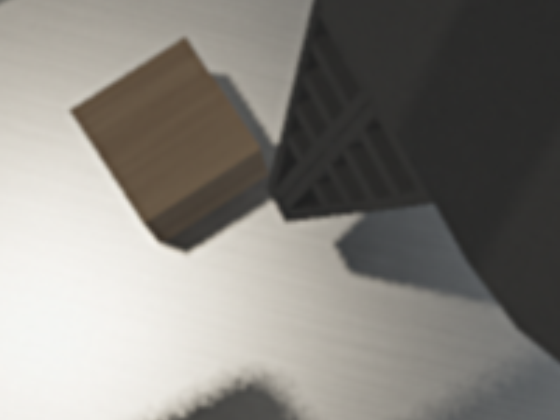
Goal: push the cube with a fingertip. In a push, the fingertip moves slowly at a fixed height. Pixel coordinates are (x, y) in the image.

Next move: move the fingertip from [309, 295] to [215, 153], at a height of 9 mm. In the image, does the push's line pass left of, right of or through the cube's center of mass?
Right of it

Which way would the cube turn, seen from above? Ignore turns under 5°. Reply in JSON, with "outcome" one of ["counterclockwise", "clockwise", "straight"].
{"outcome": "counterclockwise"}
